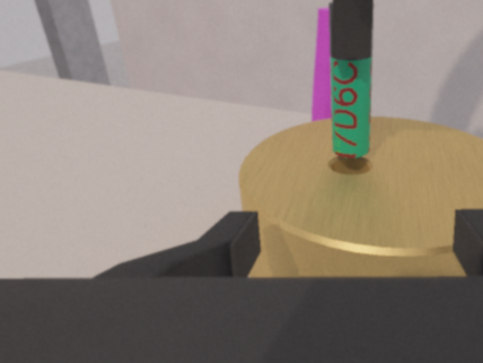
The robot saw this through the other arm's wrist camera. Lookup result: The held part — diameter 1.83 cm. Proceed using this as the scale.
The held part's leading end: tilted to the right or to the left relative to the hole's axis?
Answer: Right

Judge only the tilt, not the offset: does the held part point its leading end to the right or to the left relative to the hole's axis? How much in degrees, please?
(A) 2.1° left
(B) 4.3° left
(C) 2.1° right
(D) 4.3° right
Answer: C

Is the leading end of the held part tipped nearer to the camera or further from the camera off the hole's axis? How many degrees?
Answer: Further, 1.2°

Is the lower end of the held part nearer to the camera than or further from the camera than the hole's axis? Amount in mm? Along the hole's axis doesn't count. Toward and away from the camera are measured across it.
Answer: Further, 5 mm

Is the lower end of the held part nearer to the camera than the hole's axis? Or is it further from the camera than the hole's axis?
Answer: Further

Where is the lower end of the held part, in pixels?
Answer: (351, 150)

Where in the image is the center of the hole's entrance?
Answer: (350, 164)

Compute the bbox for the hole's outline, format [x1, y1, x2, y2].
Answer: [330, 156, 369, 173]

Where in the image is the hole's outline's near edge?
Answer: (350, 173)

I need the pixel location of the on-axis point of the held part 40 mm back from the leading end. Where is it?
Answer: (351, 65)

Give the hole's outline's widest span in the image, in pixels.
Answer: 39 px

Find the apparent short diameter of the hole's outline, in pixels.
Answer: 17 px

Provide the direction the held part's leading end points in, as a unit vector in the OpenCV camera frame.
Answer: [0.01, 0.85, 0.53]

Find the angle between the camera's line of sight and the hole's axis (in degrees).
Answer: 64.2°

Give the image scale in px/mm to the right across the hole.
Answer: 2.1

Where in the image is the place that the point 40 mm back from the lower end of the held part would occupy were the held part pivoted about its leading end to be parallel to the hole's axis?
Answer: (354, 65)

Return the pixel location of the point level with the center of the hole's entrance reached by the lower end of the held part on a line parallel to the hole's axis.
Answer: (350, 160)
